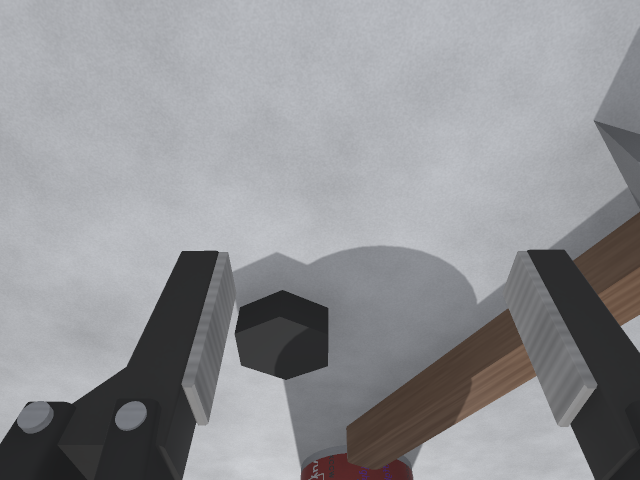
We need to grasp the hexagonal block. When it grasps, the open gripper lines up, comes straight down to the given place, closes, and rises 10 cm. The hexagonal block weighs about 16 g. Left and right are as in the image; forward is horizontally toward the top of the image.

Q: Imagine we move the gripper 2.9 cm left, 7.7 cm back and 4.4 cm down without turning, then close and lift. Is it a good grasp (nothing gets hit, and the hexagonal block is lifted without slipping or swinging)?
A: Yes.
